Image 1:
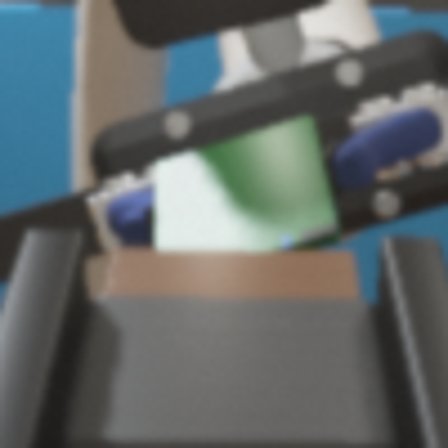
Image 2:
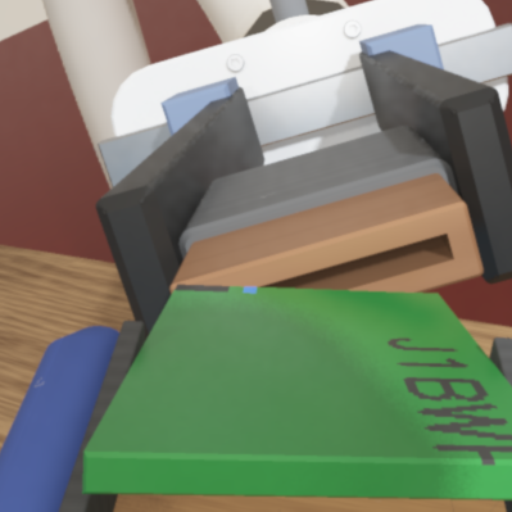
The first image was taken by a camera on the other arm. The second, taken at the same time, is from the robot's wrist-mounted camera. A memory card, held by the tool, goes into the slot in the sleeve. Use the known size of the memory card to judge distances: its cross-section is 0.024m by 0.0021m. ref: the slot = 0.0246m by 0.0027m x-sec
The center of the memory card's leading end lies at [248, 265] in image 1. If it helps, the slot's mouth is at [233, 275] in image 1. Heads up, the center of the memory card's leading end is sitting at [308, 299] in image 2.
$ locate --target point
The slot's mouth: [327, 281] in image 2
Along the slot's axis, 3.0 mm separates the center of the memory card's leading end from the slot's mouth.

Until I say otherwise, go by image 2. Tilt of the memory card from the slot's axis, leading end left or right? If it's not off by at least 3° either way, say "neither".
neither
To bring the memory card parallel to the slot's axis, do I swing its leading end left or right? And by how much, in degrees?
right, 2°
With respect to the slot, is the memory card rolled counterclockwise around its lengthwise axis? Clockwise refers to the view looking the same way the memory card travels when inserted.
no
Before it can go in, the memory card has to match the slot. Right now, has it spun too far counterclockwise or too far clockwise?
clockwise
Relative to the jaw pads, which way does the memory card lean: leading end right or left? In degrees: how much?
left, 2°
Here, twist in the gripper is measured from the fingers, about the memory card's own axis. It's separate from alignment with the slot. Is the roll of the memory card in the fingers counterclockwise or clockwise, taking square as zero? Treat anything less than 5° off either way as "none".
none
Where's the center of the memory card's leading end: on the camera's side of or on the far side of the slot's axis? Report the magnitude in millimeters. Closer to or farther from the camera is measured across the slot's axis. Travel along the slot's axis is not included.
far side, 0.5 mm
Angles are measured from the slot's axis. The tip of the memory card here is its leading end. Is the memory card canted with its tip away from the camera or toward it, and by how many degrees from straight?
Tip away from the camera, 6°
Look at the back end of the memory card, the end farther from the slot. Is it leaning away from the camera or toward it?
Toward it
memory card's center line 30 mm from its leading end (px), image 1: [236, 151]
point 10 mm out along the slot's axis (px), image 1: [233, 238]
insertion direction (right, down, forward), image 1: [0.02, 0.51, -0.86]
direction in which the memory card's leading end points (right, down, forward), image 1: [0.08, 0.59, -0.81]
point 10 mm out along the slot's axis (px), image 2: [331, 323]
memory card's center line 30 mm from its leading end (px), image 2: [329, 458]
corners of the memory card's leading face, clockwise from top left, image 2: [177, 283], [437, 292], [436, 314], [176, 306]
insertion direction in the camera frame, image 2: [-0.04, -0.16, 0.99]
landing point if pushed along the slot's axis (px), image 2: [308, 287]
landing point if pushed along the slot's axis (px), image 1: [248, 276]
